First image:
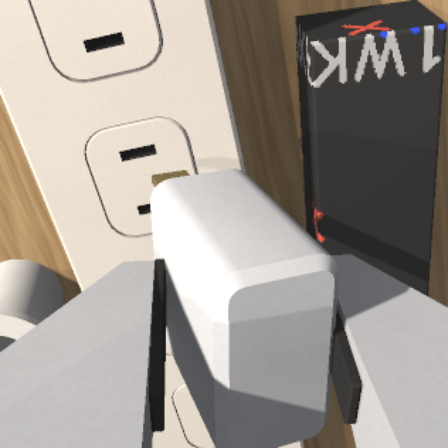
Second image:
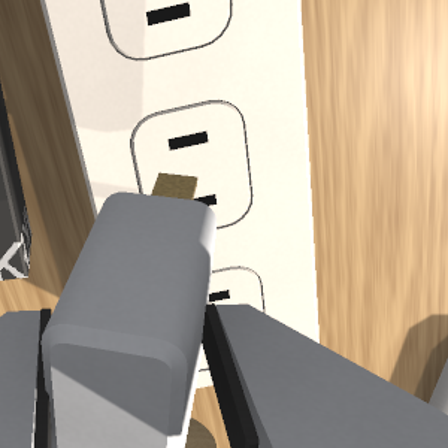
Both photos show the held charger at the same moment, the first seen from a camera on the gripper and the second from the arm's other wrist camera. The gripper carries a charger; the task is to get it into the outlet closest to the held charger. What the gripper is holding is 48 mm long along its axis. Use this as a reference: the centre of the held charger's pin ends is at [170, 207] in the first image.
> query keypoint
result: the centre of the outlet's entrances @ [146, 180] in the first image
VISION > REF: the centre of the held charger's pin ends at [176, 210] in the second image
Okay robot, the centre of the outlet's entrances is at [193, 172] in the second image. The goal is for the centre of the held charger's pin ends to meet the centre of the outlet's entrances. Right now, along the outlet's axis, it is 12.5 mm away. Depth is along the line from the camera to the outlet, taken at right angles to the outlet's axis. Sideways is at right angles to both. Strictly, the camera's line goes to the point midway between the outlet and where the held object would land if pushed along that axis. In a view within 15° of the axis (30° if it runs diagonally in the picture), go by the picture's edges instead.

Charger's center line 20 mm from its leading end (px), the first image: [205, 259]
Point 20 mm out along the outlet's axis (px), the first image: [142, 236]
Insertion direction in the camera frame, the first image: [-0.05, -0.53, 0.85]
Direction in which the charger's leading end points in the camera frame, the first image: [-0.33, -0.42, 0.85]
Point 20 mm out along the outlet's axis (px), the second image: [213, 225]
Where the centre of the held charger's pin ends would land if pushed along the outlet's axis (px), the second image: [166, 179]
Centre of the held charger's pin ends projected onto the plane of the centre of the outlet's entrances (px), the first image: [170, 175]
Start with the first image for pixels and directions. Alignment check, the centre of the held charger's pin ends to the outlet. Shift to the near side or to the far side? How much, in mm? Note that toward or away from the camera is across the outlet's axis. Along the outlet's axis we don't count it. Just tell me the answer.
1.6 mm to the far side
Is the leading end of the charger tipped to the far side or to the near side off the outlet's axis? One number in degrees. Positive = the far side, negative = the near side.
7
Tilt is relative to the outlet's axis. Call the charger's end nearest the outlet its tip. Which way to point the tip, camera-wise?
Toward the camera.
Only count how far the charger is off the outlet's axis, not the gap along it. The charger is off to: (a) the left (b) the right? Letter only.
b
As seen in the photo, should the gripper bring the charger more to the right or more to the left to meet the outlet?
It should bring it more to the left.
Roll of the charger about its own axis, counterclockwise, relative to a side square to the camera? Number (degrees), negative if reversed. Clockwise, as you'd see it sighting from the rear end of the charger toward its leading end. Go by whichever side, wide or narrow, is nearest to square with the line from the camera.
-28
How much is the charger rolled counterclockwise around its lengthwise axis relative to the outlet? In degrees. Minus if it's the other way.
-12
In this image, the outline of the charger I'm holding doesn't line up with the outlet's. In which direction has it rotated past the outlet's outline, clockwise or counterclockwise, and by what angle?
Clockwise, 12°.
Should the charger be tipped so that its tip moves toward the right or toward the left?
Its tip should move toward the right.
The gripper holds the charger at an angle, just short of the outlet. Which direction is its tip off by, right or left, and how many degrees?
Left, 16 degrees
